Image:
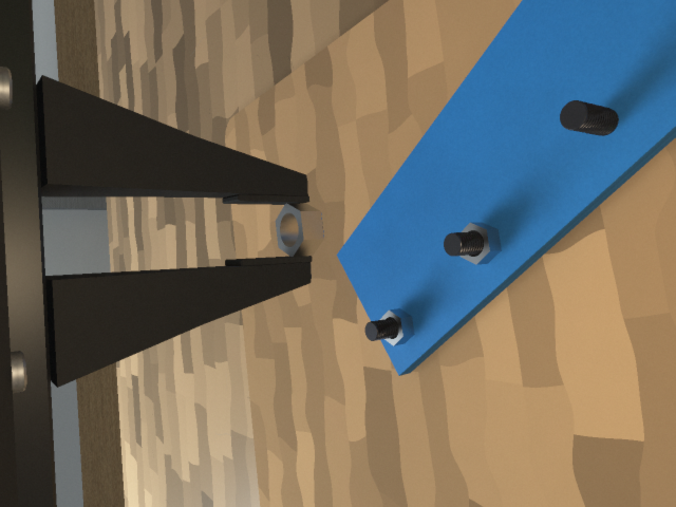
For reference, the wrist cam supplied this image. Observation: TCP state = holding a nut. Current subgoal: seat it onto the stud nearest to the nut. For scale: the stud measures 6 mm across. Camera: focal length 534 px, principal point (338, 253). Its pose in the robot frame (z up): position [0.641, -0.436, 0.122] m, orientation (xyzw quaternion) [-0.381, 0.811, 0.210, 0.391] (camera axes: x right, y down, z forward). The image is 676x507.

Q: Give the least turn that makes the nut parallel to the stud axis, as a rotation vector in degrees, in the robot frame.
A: [0, 0, 0]
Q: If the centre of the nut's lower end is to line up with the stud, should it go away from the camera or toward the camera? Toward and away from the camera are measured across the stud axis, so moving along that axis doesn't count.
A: Toward
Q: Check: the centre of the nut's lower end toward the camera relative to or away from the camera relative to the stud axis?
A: Away
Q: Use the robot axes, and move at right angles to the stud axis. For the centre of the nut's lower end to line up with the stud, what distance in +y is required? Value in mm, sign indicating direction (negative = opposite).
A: 1.6
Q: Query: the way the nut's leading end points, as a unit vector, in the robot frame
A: [0.00, 0.00, -1.00]
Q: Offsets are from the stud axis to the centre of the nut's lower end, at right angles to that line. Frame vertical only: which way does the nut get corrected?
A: Toward the bottom
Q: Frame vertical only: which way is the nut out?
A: Toward the top
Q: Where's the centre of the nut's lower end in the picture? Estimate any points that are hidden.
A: (310, 229)
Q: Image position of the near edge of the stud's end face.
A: (461, 244)
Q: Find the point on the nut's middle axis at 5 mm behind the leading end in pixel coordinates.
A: (289, 230)
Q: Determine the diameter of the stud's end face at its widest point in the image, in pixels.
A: 23 px
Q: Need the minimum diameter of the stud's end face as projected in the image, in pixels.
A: 18 px
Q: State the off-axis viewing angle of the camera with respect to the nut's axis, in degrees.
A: 55.6°
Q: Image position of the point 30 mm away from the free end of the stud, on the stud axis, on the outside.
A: (359, 249)
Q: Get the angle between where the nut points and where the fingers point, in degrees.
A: 0.0°
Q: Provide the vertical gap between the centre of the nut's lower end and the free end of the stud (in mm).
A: 41.6 mm
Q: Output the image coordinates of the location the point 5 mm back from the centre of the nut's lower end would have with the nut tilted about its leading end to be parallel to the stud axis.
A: (289, 230)
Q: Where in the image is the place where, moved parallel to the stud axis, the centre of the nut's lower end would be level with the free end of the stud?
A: (446, 227)
